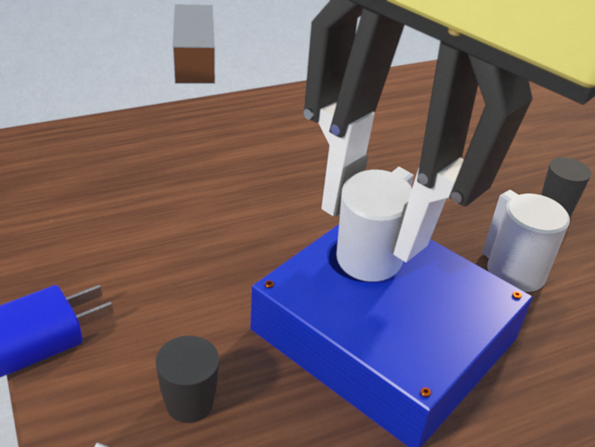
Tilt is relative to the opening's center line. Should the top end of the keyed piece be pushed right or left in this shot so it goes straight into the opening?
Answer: Right.
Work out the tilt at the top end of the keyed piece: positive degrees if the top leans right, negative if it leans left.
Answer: -1.6°
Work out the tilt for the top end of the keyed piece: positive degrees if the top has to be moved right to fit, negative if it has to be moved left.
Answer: +1.6°
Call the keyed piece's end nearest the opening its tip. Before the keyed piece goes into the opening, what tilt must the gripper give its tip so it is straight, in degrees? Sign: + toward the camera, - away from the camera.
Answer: +7.2°
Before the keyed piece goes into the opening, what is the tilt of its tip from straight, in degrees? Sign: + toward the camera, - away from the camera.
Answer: -7.2°
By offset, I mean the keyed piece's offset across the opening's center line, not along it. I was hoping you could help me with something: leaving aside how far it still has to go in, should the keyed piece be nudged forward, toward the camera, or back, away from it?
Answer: back
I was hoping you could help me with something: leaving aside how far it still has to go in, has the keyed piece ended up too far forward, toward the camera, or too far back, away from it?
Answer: forward
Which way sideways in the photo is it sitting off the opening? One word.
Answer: right
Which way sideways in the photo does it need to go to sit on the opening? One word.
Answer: left
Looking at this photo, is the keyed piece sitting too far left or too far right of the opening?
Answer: It's sitting too far right.
